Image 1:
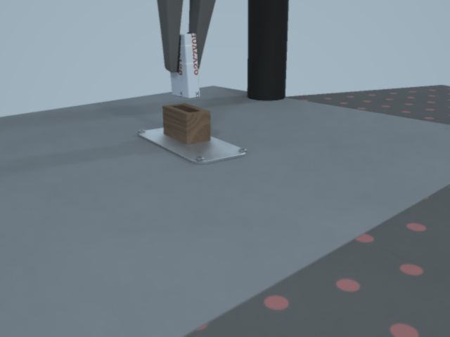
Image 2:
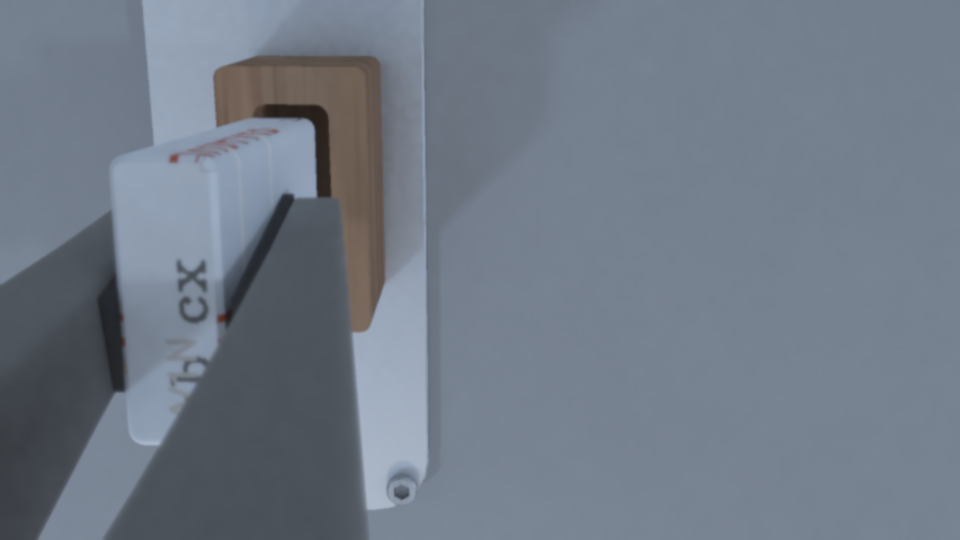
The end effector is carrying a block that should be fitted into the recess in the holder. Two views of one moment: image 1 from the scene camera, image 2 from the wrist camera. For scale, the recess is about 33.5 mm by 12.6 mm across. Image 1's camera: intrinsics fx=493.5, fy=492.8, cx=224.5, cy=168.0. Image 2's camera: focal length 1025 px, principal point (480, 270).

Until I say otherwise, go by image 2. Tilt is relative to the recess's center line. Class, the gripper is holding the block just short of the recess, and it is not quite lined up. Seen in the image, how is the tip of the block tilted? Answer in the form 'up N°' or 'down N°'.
down 3°

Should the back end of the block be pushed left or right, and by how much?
Right, 2°

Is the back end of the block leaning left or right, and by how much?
Left, 2°
